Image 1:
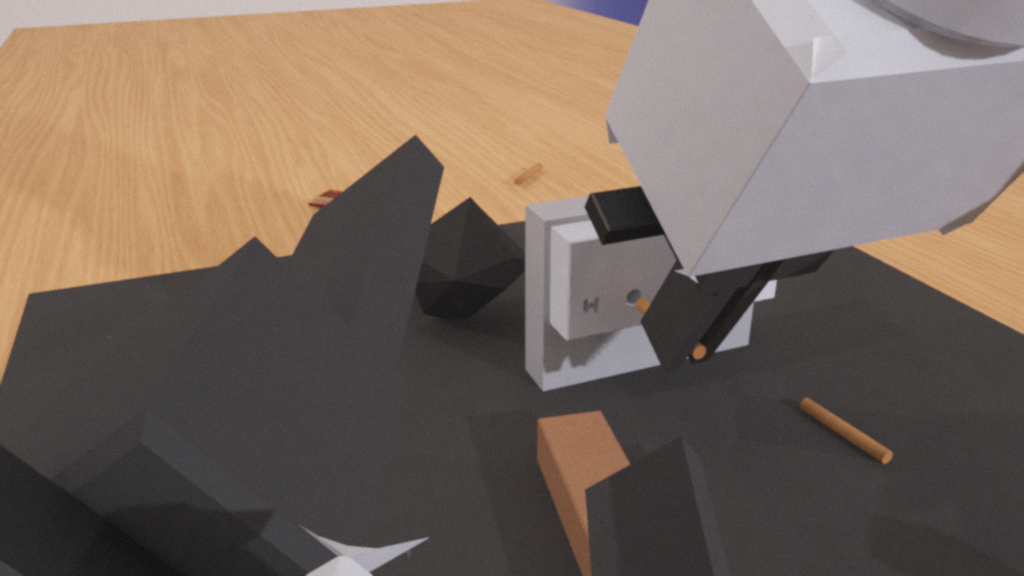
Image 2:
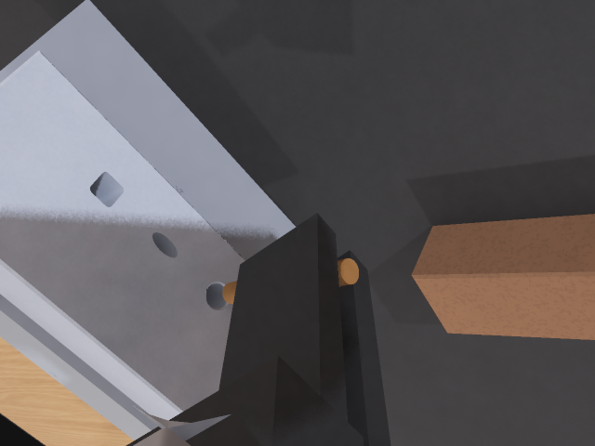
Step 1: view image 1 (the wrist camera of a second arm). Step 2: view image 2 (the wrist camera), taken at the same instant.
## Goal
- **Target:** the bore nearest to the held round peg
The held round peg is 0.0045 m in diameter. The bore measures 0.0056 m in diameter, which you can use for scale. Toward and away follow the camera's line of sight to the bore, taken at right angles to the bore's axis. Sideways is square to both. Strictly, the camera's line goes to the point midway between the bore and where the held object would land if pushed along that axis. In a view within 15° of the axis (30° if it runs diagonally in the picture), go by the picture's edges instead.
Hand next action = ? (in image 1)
It's lined up and straight, so slide it straight in.
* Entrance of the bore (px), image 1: [634, 297]
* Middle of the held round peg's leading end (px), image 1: [641, 303]
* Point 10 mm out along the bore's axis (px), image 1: [649, 310]
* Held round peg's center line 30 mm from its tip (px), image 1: [691, 345]
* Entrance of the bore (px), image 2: [217, 295]
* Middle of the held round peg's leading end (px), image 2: [231, 293]
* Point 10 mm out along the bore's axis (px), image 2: [245, 290]
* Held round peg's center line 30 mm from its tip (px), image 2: [330, 274]
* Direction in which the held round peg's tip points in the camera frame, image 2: [-0.66, 0.19, 0.73]
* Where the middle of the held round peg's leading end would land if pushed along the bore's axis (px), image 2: [218, 295]
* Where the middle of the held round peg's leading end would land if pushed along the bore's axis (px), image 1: [634, 297]
